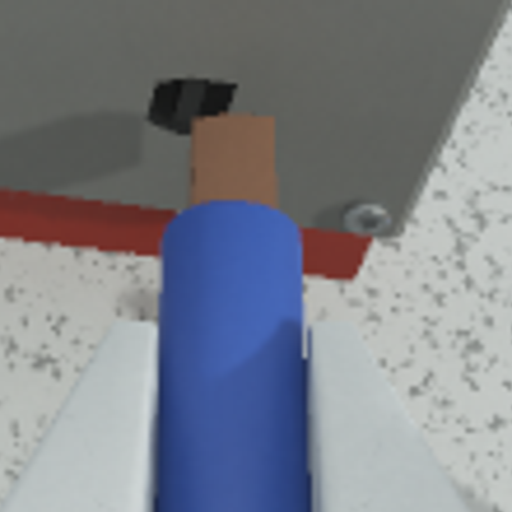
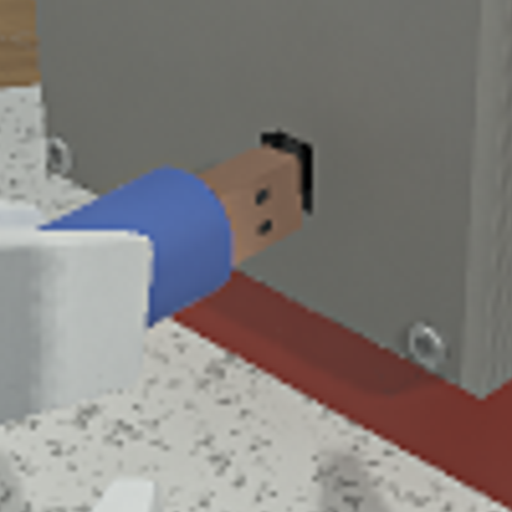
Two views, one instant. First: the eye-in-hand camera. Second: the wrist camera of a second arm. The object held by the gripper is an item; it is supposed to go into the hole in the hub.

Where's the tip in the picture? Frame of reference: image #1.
[229, 139]
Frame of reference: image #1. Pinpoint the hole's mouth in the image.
[190, 107]
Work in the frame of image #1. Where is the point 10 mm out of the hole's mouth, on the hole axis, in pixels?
[188, 188]
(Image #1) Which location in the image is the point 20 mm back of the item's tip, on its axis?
[231, 315]
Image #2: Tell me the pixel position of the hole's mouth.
[286, 168]
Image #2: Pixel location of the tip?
[276, 182]
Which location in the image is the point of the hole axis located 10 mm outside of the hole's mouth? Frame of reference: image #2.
[218, 203]
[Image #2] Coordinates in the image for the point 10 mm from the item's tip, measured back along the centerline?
[206, 218]
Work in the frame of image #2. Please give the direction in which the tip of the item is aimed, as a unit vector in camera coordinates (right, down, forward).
[0.65, -0.40, 0.64]
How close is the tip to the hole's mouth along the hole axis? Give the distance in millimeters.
5.0 mm
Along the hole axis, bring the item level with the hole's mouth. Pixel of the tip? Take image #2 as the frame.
[310, 164]
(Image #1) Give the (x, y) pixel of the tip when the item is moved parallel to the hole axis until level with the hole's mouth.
[229, 99]
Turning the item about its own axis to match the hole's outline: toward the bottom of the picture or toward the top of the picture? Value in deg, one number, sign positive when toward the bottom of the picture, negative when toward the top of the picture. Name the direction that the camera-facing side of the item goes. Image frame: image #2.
5
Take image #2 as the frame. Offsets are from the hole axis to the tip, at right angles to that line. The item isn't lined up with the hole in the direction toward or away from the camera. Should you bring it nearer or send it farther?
Farther
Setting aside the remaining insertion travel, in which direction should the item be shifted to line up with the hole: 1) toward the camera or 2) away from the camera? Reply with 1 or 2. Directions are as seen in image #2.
2
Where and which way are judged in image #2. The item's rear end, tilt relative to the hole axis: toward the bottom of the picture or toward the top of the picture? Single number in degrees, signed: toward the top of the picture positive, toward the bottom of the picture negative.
0
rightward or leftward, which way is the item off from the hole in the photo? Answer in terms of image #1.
rightward
